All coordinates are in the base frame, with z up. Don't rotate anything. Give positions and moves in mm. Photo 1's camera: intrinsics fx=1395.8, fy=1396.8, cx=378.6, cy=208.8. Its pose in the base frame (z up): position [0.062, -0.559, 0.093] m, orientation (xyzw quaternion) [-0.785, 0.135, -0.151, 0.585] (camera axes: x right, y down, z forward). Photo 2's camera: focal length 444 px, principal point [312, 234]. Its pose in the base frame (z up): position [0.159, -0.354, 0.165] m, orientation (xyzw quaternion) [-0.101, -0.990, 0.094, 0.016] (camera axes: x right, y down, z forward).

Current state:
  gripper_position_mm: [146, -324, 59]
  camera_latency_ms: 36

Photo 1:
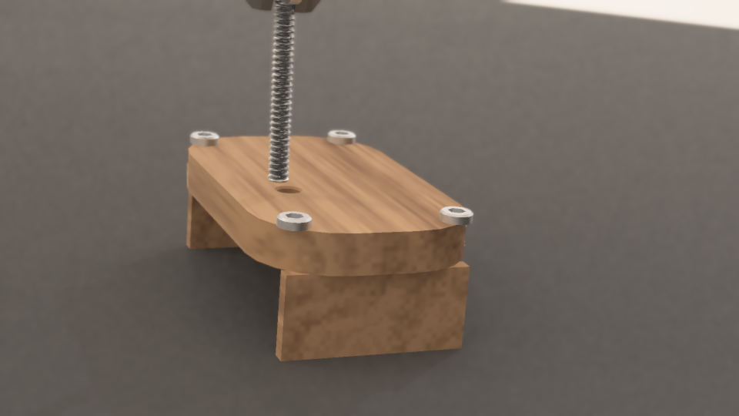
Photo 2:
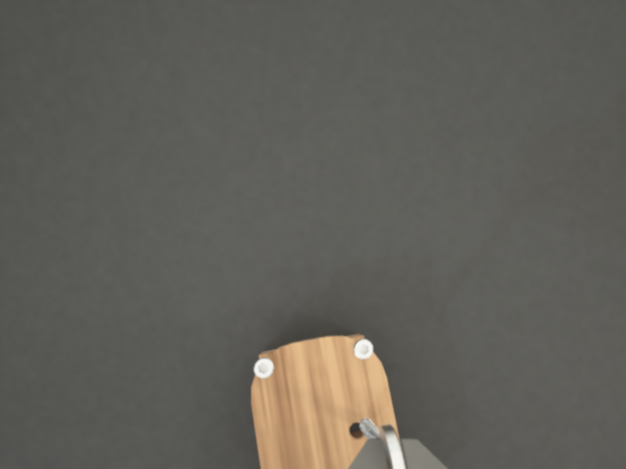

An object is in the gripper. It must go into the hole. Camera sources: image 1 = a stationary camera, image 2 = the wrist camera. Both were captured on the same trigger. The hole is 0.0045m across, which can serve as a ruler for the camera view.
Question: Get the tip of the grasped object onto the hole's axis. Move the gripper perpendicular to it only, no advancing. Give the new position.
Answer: [149, -322, 59]
